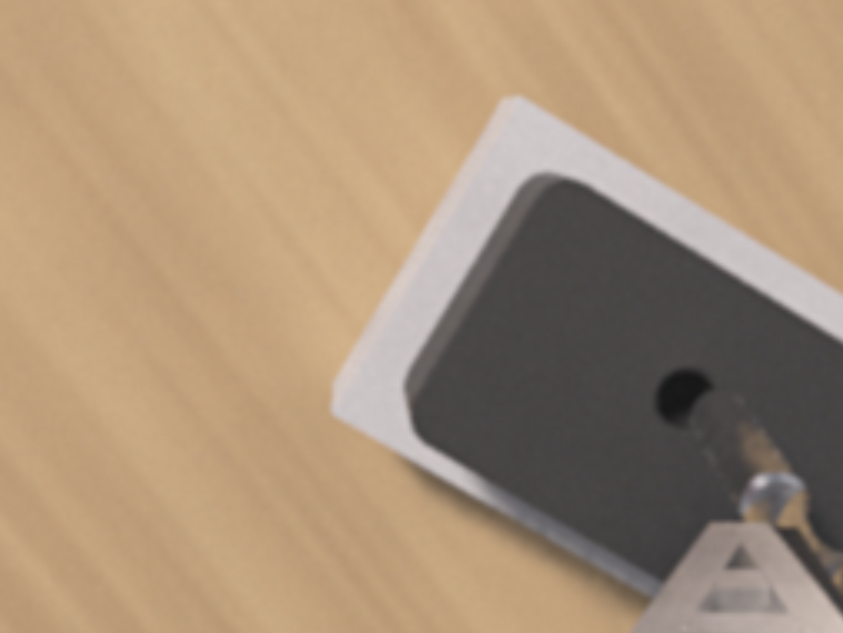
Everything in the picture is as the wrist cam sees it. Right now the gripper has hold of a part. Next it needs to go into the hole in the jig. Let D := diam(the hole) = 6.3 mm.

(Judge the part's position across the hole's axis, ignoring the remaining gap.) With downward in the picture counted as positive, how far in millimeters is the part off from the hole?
+1 mm

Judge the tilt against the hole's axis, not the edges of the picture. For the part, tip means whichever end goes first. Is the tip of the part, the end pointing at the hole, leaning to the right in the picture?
Yes

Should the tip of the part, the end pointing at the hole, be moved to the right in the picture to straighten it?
No

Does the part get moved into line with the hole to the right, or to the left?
left

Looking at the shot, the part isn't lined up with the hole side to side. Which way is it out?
Right

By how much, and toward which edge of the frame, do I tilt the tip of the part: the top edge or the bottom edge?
6° toward the bottom edge

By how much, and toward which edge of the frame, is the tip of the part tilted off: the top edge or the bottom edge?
6° toward the top edge
